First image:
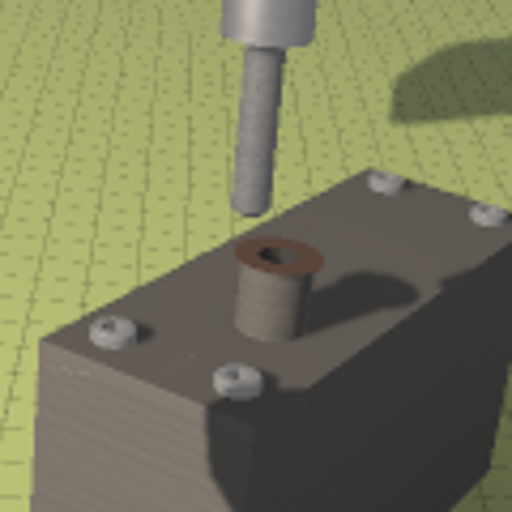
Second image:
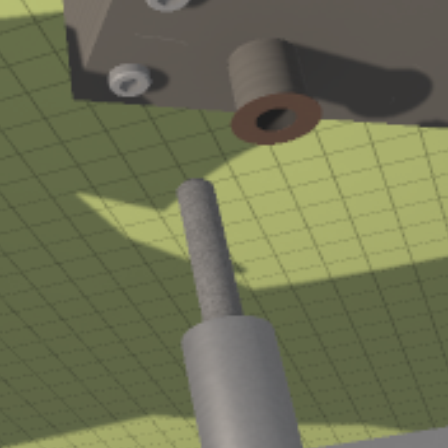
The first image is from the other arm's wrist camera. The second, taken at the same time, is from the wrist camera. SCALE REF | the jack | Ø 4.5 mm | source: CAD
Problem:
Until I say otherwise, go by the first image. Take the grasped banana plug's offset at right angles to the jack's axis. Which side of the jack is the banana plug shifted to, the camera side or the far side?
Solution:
The camera side, 9.7 mm.

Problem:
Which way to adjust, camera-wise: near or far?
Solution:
Far.

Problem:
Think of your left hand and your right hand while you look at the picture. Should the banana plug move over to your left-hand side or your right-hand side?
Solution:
It should move over to the right-hand side.

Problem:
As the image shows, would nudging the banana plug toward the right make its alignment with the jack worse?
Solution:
No

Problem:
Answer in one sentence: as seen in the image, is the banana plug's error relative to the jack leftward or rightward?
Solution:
Its error is leftward.

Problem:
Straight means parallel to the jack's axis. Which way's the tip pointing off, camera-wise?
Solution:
Toward the camera.

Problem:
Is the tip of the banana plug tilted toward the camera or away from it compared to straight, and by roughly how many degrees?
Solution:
Toward the camera, 2°
